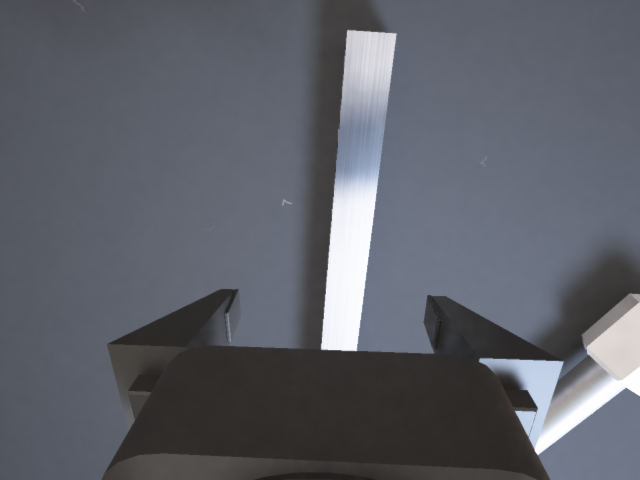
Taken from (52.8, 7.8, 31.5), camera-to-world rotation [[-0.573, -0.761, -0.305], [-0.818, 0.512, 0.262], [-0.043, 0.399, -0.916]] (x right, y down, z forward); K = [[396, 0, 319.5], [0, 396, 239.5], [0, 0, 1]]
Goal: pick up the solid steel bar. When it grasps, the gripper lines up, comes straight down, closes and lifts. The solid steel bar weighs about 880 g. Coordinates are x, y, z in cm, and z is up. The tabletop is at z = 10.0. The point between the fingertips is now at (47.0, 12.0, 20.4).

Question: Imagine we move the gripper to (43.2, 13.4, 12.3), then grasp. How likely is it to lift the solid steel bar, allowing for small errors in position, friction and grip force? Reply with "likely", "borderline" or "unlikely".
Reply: unlikely
